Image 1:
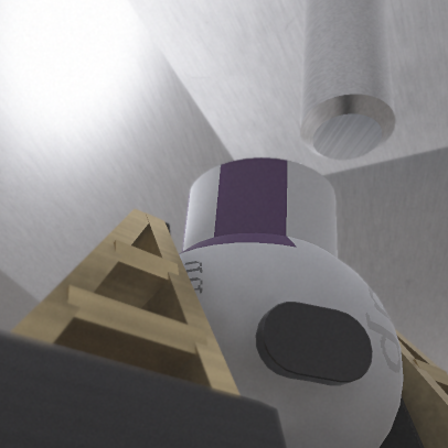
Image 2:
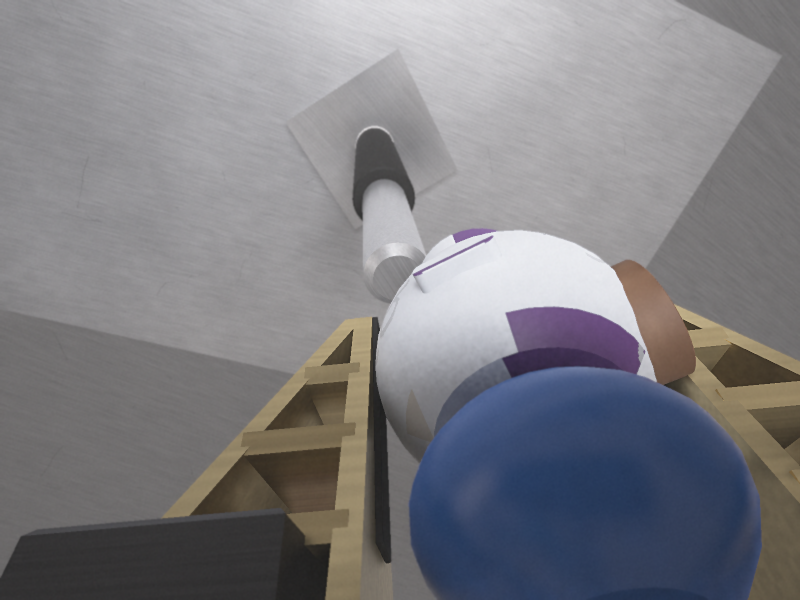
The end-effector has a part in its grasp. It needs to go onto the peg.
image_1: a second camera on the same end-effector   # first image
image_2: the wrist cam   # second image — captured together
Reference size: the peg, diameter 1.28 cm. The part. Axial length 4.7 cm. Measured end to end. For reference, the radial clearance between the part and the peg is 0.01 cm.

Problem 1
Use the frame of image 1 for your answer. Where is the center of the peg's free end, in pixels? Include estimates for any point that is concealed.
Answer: [346, 138]
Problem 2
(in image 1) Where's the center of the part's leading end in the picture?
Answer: [259, 200]
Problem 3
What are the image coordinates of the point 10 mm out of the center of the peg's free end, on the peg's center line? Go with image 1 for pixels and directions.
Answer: [347, 194]
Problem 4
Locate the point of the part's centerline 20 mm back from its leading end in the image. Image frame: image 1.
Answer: [252, 355]
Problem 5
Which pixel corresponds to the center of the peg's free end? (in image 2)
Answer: [397, 278]
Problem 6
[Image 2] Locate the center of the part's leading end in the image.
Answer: [474, 284]
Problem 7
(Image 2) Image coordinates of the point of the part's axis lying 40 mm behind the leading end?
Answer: [574, 524]
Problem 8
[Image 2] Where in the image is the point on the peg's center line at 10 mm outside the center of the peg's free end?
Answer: [402, 304]
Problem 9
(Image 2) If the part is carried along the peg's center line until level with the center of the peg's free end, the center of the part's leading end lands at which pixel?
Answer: [456, 249]
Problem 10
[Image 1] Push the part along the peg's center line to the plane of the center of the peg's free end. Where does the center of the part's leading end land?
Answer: [266, 116]
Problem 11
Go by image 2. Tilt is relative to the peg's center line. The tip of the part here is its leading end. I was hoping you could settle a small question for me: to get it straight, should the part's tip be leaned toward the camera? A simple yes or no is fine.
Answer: Yes
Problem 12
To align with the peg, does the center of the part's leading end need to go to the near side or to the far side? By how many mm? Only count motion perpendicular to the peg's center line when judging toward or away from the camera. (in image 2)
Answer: Far side, 2 mm
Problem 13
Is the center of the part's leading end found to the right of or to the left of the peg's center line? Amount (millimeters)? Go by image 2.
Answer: Right, 12 mm
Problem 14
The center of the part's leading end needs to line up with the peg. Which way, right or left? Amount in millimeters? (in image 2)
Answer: Left, 12 mm
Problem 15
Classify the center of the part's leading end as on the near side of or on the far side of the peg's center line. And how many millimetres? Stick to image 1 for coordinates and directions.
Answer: Near side, 5 mm
